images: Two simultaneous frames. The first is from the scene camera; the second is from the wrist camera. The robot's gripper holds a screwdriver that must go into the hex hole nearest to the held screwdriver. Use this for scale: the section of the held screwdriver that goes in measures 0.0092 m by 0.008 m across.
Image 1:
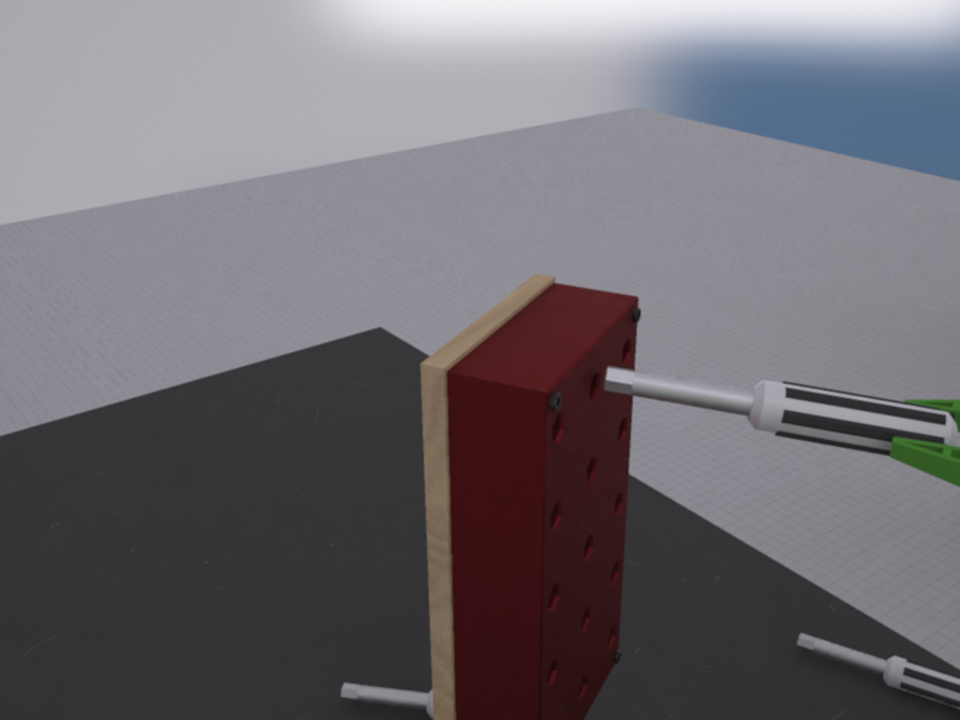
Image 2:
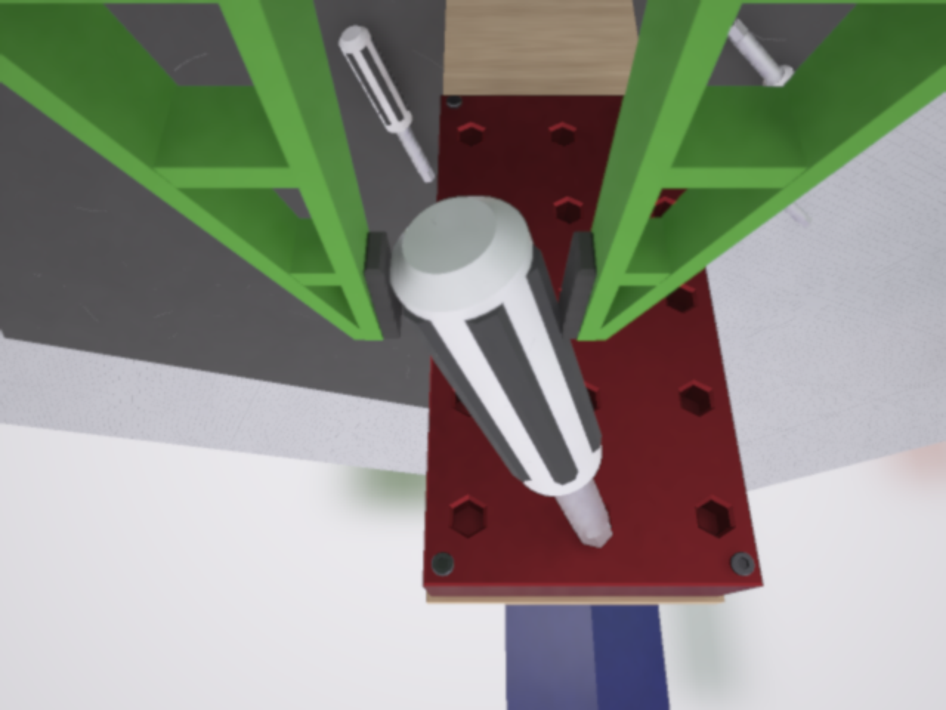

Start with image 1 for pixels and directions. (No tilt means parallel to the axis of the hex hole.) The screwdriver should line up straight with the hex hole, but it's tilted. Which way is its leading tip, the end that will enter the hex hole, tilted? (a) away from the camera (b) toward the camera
b
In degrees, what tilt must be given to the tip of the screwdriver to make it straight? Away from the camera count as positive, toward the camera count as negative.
+18.1°
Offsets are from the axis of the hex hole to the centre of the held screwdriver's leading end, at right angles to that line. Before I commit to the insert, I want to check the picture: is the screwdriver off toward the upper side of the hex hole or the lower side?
It's off toward the upper side in the picture.
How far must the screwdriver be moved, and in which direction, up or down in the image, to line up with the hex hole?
4 mm down
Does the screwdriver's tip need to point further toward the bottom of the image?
No
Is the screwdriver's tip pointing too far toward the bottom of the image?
Yes
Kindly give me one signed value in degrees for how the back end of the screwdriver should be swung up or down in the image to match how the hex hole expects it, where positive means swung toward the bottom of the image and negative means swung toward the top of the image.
+1.5°
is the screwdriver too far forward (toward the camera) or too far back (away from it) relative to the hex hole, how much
too far forward, 2 mm
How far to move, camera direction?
2 mm away from the camera.
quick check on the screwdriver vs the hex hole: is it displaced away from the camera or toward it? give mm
toward the camera, 2 mm
